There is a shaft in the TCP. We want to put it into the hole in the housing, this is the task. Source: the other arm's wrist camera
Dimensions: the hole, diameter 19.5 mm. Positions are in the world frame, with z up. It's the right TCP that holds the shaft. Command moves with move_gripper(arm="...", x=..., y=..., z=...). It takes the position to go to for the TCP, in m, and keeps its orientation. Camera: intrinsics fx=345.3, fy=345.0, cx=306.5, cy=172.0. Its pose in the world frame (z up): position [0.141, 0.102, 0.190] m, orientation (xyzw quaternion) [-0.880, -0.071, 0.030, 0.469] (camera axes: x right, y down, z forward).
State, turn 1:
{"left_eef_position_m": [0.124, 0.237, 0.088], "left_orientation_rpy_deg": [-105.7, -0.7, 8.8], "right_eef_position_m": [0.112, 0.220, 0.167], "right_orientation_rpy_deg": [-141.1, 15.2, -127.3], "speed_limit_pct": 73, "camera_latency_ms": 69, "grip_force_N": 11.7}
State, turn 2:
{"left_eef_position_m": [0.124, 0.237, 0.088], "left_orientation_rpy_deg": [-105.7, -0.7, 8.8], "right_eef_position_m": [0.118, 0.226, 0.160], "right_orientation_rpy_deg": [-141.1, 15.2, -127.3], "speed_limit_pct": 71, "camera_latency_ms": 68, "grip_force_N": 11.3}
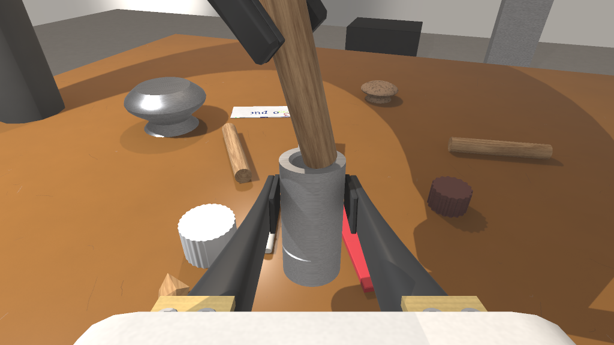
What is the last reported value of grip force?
11.3 N
